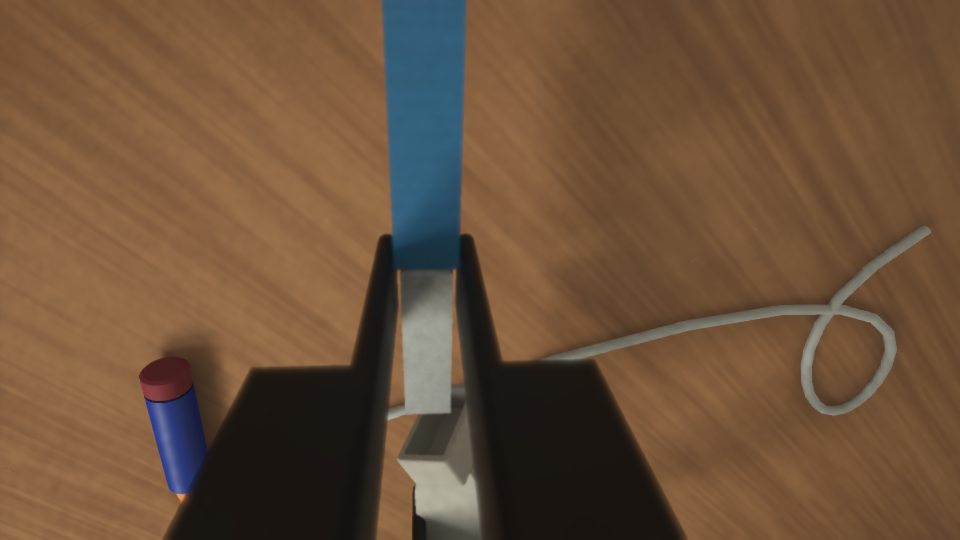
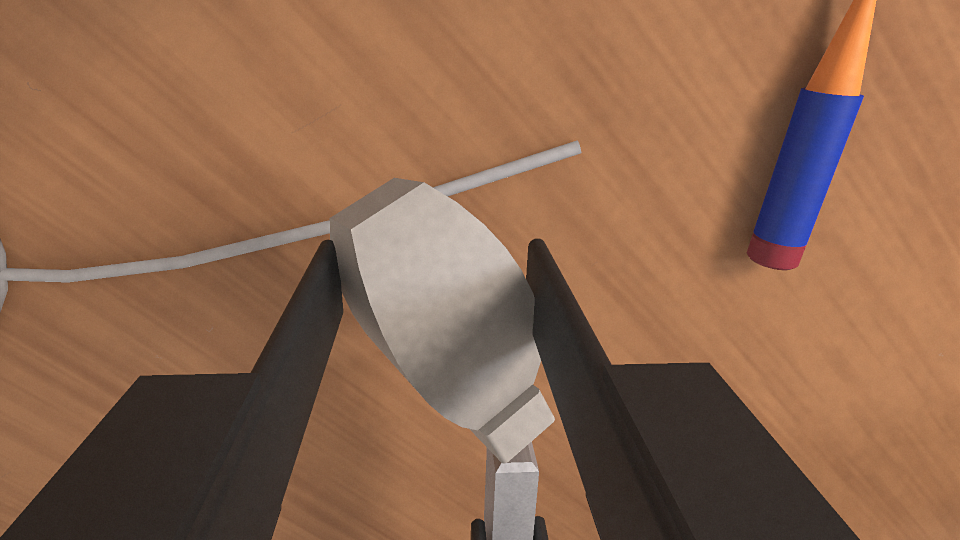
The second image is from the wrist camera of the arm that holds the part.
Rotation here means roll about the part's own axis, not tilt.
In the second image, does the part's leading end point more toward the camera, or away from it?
away
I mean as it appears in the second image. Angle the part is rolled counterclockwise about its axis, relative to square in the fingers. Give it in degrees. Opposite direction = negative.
26
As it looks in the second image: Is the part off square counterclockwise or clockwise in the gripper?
counterclockwise
